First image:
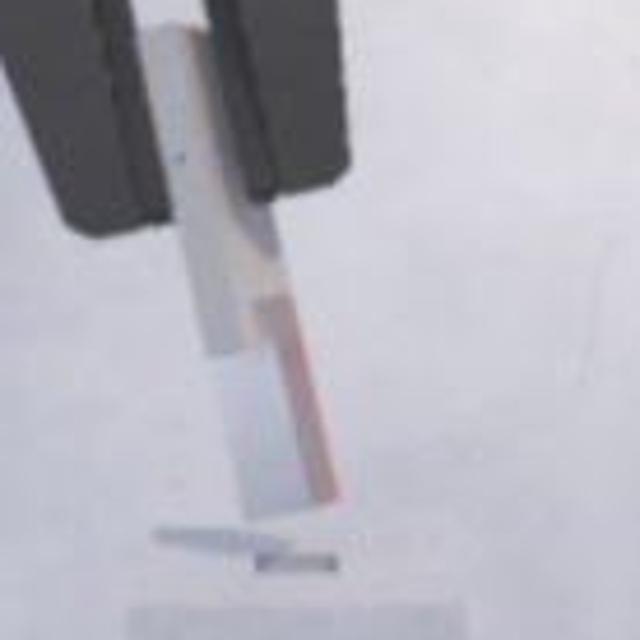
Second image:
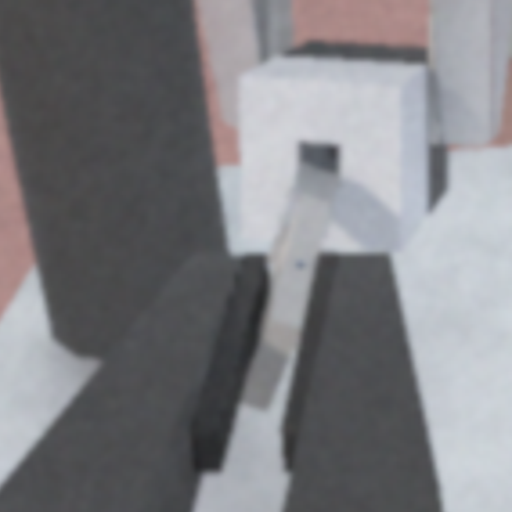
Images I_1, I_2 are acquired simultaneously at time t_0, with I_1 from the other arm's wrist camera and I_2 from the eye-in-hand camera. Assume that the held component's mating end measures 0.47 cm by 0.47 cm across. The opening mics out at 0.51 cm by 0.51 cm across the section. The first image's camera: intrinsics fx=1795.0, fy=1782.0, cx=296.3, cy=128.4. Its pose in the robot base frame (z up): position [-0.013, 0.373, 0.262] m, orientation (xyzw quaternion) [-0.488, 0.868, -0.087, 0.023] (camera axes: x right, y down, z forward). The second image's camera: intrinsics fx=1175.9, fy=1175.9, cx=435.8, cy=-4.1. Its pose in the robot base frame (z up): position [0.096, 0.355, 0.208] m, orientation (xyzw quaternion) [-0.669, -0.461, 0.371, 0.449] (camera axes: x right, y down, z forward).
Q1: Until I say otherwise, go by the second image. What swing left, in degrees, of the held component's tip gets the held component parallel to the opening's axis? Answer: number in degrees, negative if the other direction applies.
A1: -12.9

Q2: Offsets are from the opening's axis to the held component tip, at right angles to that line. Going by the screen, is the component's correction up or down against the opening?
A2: The correction is up on the screen.

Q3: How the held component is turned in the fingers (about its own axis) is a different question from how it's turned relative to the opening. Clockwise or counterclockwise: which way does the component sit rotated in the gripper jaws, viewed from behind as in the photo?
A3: Clockwise

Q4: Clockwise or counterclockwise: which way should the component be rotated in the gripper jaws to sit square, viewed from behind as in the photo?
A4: Counterclockwise

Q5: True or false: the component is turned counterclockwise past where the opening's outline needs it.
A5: False

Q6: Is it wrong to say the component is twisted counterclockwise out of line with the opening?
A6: Yes

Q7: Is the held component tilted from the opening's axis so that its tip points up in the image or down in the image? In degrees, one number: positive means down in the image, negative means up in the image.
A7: -10.7
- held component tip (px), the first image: (293, 512)
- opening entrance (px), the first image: (296, 562)
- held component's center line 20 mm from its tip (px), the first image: (223, 204)
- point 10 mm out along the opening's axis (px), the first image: (296, 401)
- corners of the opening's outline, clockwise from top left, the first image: (256, 552), (337, 552), (338, 573), (254, 573)
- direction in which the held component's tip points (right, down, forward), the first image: [0.22, 0.96, -0.17]
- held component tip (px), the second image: (312, 185)
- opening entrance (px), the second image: (319, 164)
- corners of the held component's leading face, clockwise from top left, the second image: (299, 160), (340, 174), (325, 209), (285, 195)
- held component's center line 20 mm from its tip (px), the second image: (287, 289)
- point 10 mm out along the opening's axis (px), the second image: (286, 191)
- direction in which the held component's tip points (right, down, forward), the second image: [0.02, -0.33, 0.94]
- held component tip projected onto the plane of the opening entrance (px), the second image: (321, 177)
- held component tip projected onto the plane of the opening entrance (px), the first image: (293, 556)

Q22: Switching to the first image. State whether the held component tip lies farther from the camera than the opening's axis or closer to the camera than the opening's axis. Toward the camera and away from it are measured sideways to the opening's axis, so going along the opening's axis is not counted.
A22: farther

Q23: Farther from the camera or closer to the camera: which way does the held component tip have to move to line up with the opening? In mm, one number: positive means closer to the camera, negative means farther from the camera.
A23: 2
